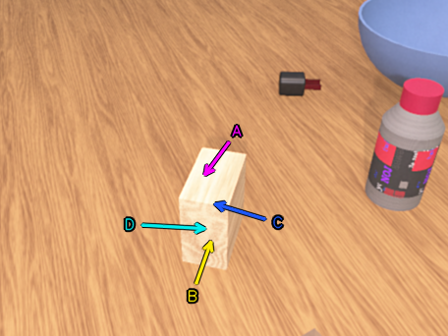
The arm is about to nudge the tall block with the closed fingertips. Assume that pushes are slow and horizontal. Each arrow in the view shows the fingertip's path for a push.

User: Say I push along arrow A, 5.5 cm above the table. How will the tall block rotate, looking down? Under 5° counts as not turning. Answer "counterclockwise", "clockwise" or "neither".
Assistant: counterclockwise
